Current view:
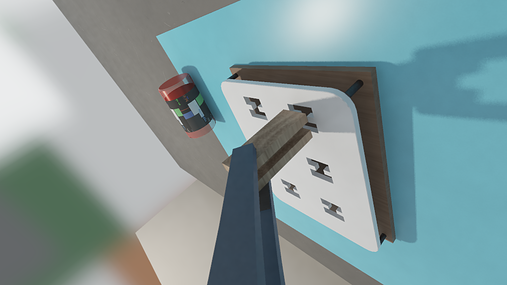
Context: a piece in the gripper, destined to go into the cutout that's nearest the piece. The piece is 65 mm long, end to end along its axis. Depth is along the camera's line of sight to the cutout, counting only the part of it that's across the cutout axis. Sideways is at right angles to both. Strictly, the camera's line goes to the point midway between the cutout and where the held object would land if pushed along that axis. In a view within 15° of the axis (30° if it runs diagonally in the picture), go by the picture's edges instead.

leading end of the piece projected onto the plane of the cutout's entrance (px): (303, 118)
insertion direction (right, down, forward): [0.69, -0.61, 0.39]
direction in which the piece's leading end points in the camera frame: [0.69, -0.61, 0.39]
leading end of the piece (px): (297, 123)
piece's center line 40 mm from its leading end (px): (263, 155)
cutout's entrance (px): (302, 118)
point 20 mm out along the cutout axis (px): (286, 133)
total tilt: 0°
